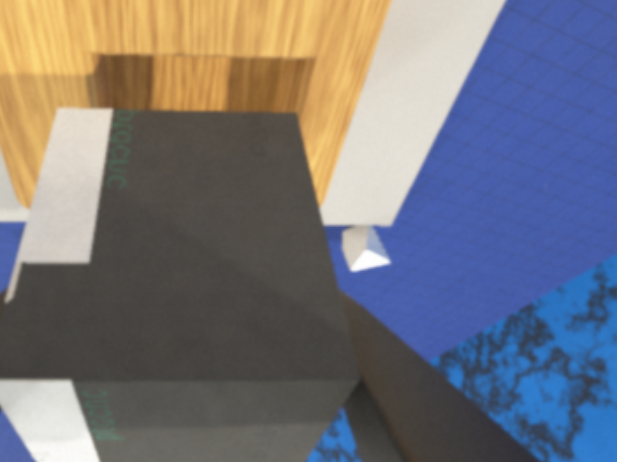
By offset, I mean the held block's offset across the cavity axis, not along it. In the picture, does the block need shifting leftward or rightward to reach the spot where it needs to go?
It needs shifting rightward.

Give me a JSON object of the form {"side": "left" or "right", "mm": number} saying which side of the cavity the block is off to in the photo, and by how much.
{"side": "left", "mm": 5.6}

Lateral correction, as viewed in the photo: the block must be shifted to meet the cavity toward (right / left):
Right

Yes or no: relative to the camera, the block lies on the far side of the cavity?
No
